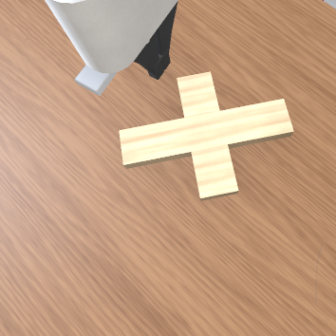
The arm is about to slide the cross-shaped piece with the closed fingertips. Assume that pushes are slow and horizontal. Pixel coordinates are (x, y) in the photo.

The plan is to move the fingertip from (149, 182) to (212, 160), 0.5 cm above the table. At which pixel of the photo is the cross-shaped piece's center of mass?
(205, 133)

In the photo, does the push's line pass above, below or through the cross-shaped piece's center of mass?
Below it

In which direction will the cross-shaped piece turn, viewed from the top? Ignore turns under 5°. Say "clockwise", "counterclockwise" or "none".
counterclockwise
